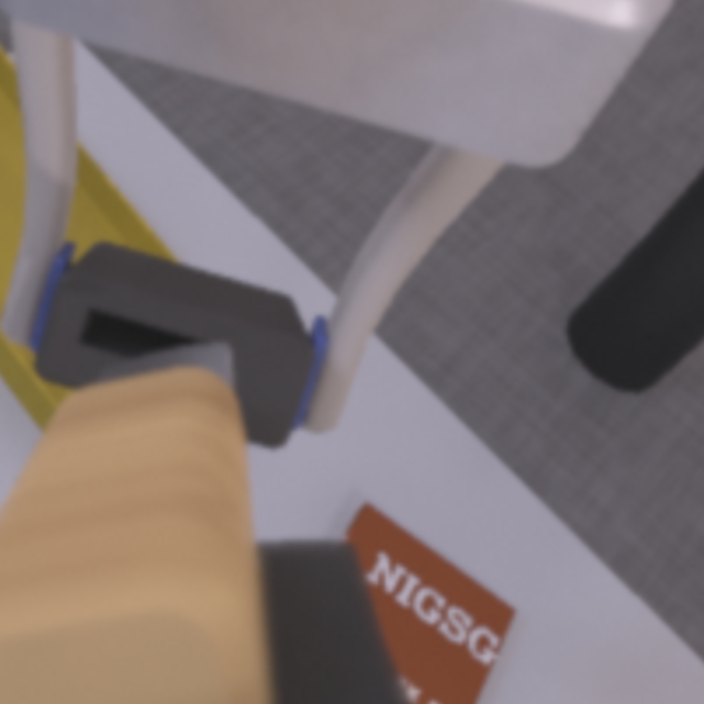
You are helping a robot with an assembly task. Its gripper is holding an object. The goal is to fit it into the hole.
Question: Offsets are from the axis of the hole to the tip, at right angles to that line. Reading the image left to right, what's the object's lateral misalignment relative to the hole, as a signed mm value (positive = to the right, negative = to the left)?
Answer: +3 mm
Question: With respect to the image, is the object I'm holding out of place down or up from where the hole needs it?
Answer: up
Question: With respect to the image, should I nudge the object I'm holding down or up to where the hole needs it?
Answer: down
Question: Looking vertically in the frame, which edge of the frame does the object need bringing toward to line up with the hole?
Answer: The bottom edge
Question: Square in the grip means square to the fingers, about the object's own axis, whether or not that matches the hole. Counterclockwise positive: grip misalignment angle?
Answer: +11°
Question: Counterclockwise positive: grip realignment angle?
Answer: -11°
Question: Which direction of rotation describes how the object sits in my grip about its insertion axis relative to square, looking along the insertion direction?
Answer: Counterclockwise
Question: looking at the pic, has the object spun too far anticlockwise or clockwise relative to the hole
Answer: anticlockwise
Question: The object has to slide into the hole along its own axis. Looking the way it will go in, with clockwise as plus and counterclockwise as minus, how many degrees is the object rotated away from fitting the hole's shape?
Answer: -29°
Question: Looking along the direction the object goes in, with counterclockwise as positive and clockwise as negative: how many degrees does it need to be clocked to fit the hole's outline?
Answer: -29°
